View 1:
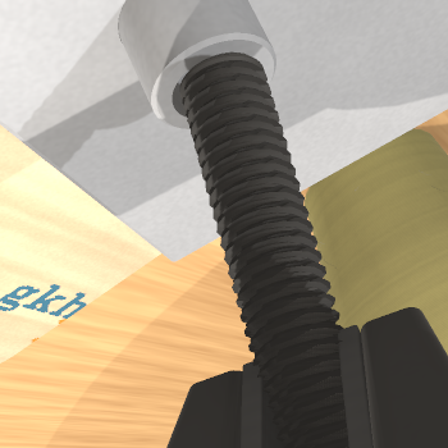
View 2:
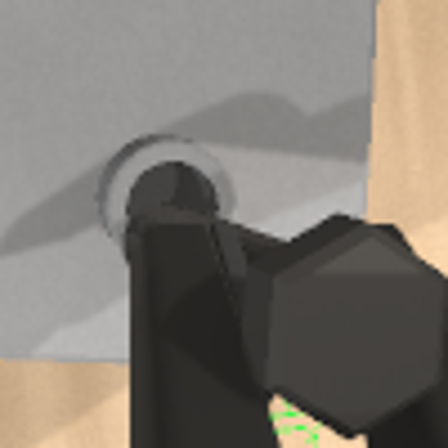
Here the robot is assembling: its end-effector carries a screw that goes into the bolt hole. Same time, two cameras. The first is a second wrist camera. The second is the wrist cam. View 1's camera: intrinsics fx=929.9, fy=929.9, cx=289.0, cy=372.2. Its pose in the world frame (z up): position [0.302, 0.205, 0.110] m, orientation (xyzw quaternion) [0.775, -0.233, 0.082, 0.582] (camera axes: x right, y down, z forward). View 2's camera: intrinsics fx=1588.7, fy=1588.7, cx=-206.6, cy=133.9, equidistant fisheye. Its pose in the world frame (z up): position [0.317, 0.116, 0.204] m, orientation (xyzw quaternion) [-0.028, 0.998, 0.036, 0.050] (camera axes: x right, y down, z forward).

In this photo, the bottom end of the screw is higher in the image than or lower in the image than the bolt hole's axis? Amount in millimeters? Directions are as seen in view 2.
3.0 mm lower
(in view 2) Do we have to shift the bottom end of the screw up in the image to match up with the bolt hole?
Yes
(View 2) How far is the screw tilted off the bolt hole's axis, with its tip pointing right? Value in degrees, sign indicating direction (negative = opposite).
-9
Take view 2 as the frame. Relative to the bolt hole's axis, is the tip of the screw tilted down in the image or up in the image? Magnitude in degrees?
1° down
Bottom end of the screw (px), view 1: [221, 79]
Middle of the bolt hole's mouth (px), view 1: [216, 86]
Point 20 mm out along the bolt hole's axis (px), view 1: [303, 266]
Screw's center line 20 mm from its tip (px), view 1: [280, 284]
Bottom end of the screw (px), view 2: [162, 243]
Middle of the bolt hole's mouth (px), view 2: [172, 208]
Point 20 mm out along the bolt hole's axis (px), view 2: [205, 236]
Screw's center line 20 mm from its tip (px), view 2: [232, 274]
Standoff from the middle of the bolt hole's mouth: 1.8 mm
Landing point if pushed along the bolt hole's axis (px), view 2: [159, 240]
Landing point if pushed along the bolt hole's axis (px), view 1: [214, 64]
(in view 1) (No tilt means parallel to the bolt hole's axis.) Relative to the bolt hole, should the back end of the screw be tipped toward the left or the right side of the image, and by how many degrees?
Toward the right side, 9 degrees
